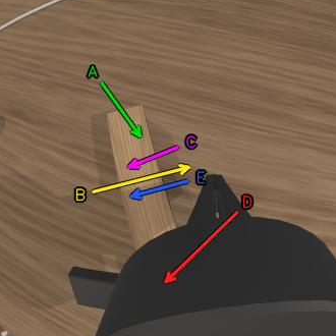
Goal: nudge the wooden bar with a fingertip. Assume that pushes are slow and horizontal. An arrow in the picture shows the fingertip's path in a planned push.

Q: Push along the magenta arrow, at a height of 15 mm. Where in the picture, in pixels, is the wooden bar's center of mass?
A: (143, 188)

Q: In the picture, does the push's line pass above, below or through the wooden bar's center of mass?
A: Above it

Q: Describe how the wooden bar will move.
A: It slides, and turns counterclockwise by about 25° (seen from above).
